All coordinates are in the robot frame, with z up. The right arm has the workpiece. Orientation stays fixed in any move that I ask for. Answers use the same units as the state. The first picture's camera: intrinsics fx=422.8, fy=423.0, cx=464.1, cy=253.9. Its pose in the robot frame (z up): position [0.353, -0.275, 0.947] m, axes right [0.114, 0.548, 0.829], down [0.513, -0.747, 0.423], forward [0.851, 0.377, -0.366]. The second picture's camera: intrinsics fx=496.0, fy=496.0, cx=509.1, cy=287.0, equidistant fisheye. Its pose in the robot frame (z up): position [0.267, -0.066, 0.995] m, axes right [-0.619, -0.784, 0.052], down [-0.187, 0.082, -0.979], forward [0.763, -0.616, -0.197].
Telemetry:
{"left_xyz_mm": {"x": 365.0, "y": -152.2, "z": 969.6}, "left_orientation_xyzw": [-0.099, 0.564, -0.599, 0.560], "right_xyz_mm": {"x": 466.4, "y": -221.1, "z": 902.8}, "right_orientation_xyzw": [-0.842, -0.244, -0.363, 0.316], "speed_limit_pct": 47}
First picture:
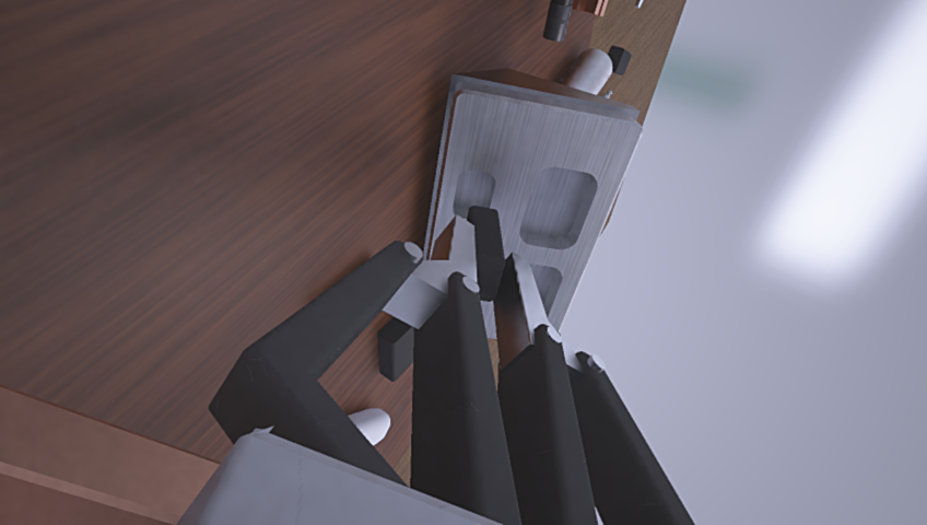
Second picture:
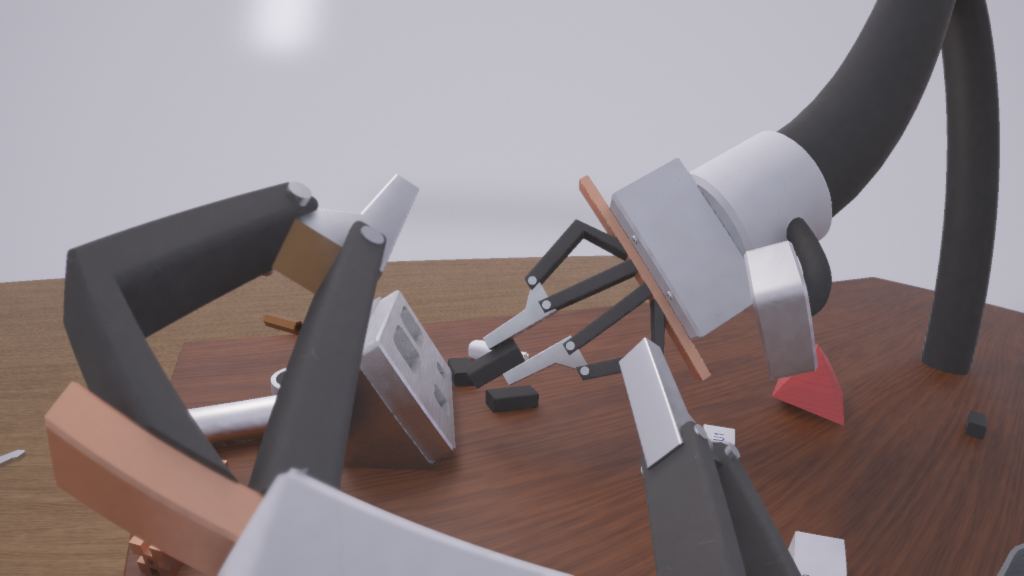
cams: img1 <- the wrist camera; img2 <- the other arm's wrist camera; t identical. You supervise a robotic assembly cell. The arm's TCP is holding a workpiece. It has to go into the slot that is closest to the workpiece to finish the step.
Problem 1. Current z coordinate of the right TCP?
902.8 mm
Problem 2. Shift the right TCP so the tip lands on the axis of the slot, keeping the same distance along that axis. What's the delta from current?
{"x": -2.1, "y": -0.1, "z": -1.8}
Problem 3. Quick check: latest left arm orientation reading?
[-0.099, 0.564, -0.599, 0.560]
